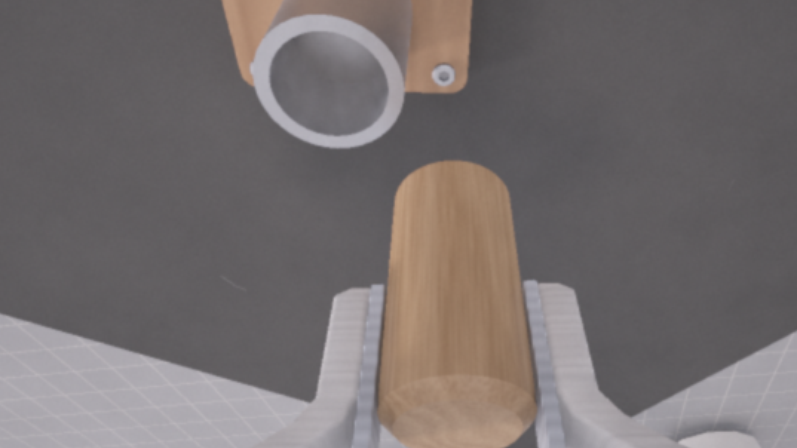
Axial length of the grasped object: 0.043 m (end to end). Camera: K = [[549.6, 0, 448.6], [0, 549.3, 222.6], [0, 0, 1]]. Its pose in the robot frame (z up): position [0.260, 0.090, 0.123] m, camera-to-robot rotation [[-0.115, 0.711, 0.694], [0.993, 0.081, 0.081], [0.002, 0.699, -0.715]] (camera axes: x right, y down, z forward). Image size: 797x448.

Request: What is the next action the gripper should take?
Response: Shift the grasped object 24 mm left and 12 mm towards the camera. Then push it straight in.
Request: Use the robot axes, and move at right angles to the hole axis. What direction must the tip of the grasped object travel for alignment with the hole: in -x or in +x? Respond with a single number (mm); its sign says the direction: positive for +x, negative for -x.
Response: -13
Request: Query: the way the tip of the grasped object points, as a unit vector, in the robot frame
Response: [-0.02, -0.01, -1.00]
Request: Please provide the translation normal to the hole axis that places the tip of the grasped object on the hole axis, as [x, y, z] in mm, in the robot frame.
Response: [-13.2, -22.8, 0.0]
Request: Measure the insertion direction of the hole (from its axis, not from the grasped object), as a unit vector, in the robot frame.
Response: [0.00, 0.00, -1.00]
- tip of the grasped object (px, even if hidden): [452, 197]
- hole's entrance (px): [329, 87]
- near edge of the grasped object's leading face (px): [460, 163]
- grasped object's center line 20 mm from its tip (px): [454, 286]
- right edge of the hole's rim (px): [388, 96]
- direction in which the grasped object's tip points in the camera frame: [-0.01, -0.71, 0.70]
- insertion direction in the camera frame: [0.00, -0.70, 0.72]
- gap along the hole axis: 11 mm
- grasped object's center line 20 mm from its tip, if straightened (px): [452, 285]
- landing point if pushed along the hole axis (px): [451, 159]
